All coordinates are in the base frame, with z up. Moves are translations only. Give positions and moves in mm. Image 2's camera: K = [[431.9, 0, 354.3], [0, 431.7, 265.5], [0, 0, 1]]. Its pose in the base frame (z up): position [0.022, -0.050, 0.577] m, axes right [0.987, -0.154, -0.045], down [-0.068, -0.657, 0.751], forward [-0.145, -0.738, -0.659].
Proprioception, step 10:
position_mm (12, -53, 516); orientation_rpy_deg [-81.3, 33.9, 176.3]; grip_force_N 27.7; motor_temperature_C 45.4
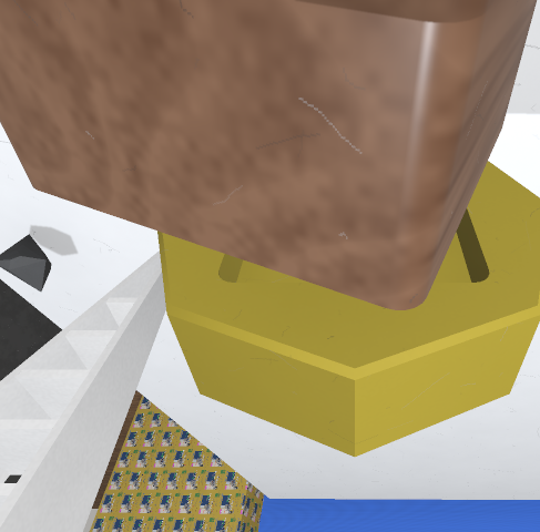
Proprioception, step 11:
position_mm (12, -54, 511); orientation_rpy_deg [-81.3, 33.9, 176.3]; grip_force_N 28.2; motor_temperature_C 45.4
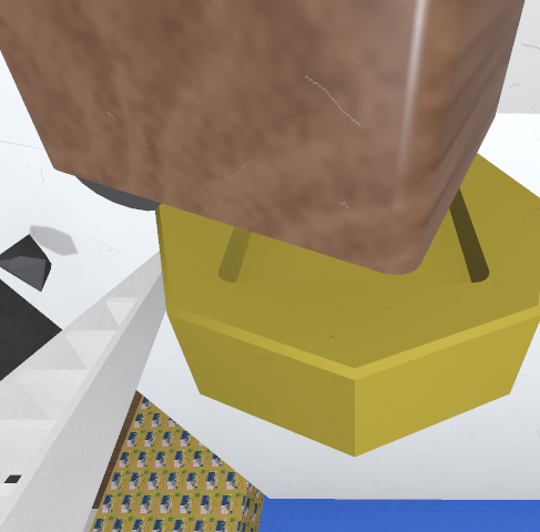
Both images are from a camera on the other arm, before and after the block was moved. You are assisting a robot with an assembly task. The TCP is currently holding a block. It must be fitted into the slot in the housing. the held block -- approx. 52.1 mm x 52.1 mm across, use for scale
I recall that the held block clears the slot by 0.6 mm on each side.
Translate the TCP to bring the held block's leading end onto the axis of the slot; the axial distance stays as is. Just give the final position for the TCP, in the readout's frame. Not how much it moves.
(18, -58, 490)
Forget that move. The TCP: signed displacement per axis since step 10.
(0, -1, -5)
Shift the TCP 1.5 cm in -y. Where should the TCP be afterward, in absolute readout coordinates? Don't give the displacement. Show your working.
Now at (12, -54, 511)
Move by (0, -15, 0)
x: 12 + 0 = 12
y: -54 - 15 = -69
z: 511 + 0 = 511
Final answer: (12, -69, 511)
